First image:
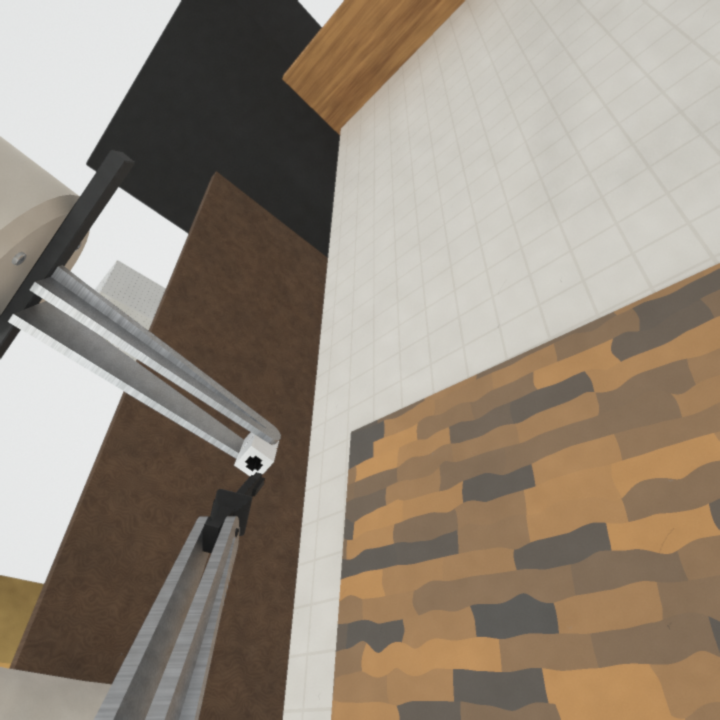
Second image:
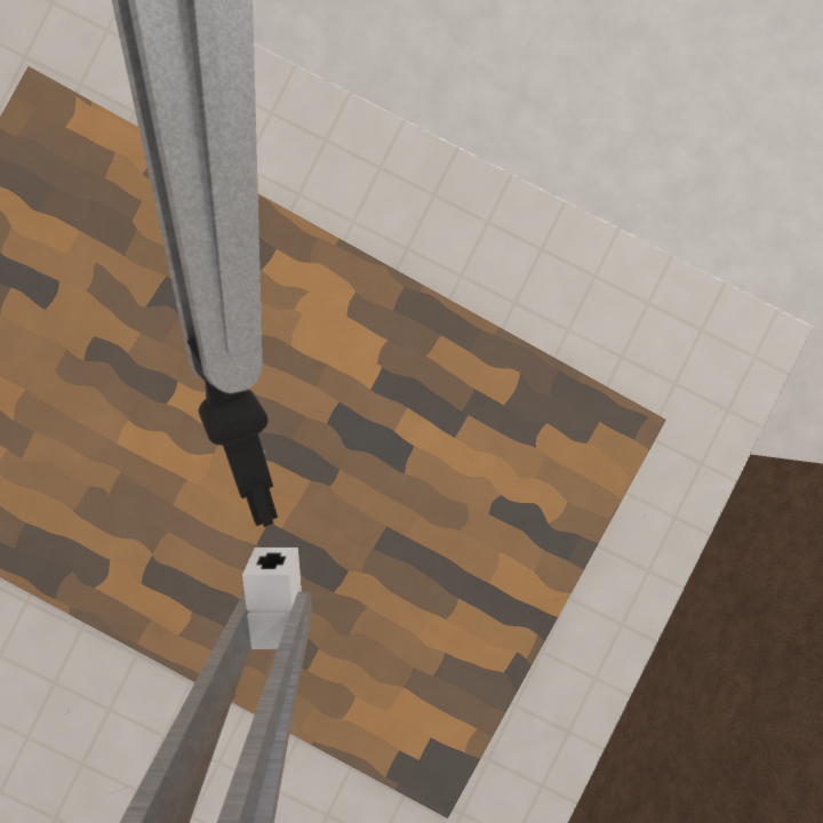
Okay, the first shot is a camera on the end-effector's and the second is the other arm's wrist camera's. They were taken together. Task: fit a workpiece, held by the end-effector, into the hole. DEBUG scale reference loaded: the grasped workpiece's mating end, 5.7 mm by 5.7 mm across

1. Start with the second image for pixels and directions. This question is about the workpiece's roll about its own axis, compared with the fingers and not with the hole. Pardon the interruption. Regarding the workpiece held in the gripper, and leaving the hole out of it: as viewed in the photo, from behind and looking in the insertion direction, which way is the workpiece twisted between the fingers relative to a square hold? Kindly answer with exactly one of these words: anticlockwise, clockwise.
clockwise
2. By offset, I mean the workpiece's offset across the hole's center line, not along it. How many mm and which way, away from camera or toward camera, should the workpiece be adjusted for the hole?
3 mm toward the camera.
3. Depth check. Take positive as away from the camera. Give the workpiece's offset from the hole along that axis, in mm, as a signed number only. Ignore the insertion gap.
+3
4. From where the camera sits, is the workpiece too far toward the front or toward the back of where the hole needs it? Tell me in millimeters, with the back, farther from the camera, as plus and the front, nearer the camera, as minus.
+3 mm
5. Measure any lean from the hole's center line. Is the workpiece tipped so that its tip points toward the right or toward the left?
Its tip points toward the right.
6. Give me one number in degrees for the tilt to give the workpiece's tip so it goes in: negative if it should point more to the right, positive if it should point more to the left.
+8.8°
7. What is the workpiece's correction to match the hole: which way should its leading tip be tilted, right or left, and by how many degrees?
Left, 8.8 degrees
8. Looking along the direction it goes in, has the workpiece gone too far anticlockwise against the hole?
Yes
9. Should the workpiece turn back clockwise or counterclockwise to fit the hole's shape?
clockwise
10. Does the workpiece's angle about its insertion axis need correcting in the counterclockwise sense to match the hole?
No.
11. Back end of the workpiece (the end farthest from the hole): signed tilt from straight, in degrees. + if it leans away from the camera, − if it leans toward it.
-11.0°
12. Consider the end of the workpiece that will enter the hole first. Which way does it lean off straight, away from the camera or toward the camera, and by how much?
Away from the camera, 11.0°
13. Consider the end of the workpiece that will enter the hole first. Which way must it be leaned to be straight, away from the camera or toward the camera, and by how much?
Toward the camera, 11.0°
